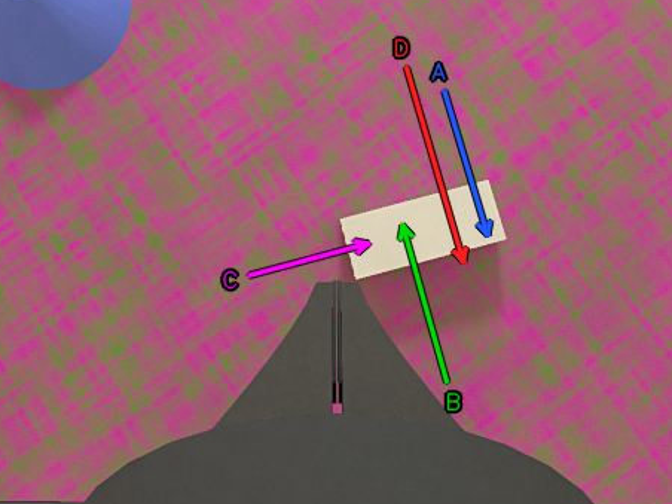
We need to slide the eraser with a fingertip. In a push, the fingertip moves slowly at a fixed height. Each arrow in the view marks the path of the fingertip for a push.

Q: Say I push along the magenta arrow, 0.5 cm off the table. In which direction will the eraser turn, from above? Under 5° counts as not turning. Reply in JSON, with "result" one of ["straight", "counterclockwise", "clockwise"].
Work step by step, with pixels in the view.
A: The push goes from (249, 275) to (368, 243).
In the view, it goes mostly right.
The center of mass is at (420, 229).
The push's line passes through the center of mass.
Pushing right, through the center of mass, slides it with almost no turn.
Answer: {"result": "straight"}
